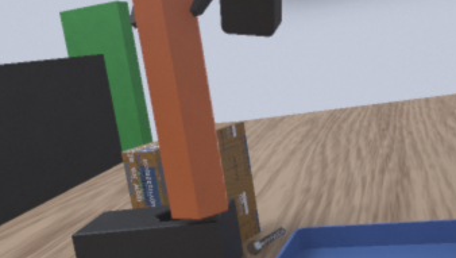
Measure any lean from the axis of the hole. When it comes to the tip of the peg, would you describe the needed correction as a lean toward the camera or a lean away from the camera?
Toward
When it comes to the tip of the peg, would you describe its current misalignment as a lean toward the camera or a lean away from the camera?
Away
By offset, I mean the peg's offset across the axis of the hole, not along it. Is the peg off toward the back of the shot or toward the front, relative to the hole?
Toward the front
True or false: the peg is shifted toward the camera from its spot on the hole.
True
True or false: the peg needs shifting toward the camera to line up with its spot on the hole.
False
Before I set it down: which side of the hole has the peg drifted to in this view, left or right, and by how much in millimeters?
Right, 8.9 millimeters
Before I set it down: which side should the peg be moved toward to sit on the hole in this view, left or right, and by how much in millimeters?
Left, 8.9 millimeters
